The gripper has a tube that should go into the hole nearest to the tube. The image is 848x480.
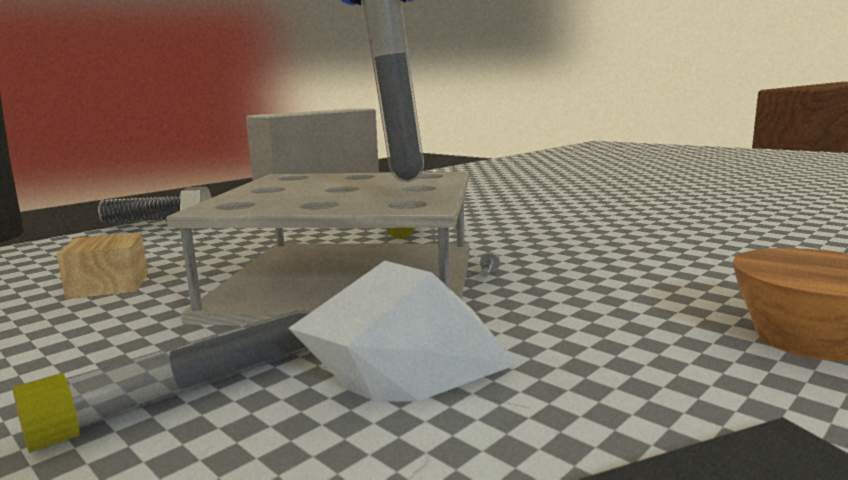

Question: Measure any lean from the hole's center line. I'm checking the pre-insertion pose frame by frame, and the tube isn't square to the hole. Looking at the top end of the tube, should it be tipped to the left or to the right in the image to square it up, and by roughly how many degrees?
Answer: To the right, about 6°
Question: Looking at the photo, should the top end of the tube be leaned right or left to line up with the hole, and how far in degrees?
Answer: Right, 6°
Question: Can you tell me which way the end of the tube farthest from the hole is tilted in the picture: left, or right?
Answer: Left
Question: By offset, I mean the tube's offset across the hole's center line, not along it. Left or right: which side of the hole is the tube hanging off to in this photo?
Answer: right
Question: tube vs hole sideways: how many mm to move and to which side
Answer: 1 mm, left
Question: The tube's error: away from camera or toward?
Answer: Away from the camera.
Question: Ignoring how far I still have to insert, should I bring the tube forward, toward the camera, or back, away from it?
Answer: I should bring it forward.
